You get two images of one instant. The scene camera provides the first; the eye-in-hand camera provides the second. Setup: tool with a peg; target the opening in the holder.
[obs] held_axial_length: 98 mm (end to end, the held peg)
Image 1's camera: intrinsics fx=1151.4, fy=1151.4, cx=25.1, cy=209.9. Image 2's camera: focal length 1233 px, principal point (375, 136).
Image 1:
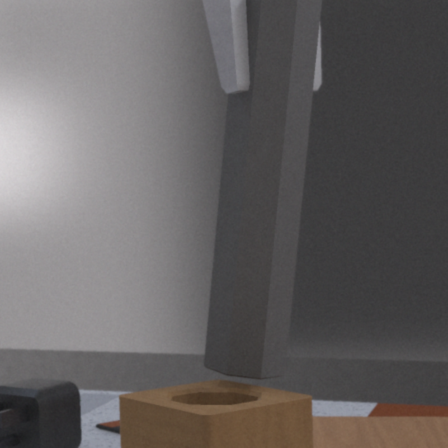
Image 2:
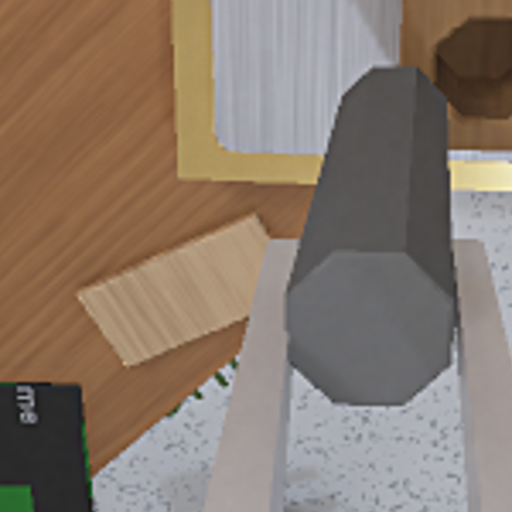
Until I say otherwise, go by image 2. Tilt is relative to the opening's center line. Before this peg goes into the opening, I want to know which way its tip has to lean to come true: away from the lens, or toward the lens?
Toward the lens
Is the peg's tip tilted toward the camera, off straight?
No.
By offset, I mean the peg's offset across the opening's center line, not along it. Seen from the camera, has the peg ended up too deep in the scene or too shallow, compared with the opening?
Too deep
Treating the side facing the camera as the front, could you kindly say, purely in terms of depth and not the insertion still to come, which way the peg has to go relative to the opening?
Toward the front
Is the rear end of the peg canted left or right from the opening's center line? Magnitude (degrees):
1° left
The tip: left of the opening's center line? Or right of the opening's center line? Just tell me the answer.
left
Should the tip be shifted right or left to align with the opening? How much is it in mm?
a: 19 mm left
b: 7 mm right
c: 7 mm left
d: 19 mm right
d
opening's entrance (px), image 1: (213, 395)
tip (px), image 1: (243, 368)
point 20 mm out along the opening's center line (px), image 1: (211, 316)
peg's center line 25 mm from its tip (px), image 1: (252, 275)
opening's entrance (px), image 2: (489, 71)
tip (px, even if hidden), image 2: (394, 116)
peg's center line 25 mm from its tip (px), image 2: (389, 154)
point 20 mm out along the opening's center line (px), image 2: (496, 112)
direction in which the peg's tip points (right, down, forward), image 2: [0.05, -0.29, 0.96]
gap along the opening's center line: 4 mm
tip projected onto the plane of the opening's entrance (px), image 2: (394, 109)
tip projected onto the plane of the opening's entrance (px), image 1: (244, 382)
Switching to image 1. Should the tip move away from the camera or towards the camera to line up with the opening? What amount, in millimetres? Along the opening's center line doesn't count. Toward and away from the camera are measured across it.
19 mm towards
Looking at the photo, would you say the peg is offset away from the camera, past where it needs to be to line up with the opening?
Yes
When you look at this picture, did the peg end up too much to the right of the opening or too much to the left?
right
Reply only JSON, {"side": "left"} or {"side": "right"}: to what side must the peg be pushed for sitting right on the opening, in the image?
{"side": "left"}
